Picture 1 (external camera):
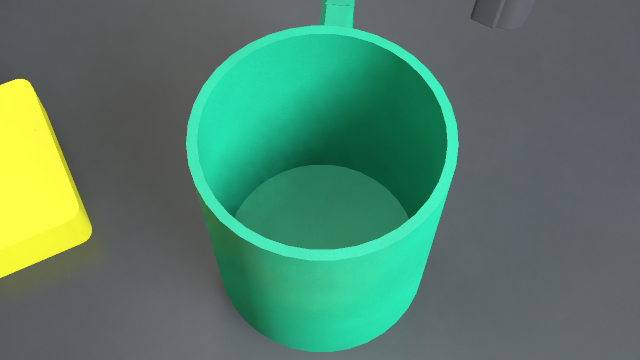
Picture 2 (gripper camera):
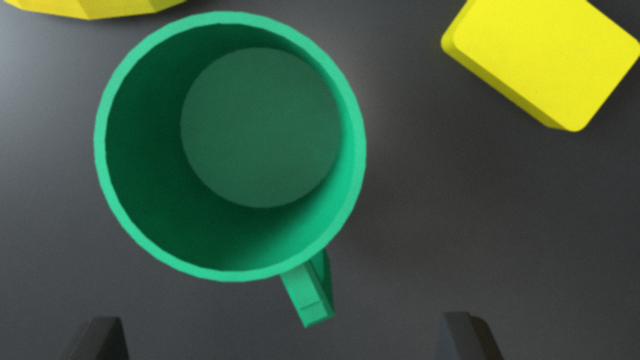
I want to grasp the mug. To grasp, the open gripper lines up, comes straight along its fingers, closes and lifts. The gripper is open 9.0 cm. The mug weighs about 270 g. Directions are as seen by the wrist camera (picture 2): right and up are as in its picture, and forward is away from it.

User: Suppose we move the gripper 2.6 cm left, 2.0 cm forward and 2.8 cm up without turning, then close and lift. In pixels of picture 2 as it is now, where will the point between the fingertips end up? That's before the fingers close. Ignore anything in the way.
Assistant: (208, 240)

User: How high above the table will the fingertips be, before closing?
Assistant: 10.0 cm

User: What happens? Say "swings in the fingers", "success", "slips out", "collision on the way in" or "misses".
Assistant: slips out
